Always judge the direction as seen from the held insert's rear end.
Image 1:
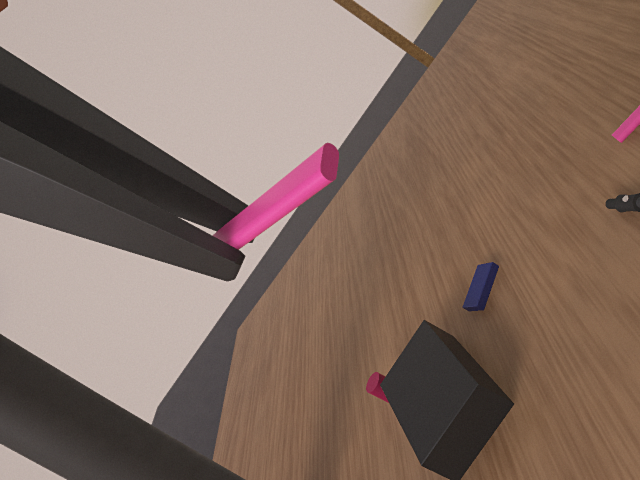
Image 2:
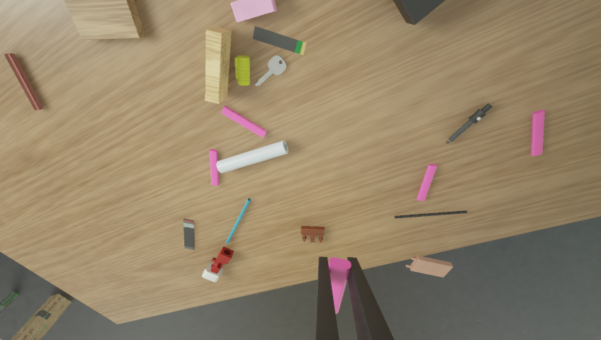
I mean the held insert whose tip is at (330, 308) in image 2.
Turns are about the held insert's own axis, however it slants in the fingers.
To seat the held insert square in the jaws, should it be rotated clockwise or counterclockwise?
counterclockwise
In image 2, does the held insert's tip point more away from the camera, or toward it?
away
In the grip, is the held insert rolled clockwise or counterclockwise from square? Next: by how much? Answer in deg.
clockwise, 12.0 deg
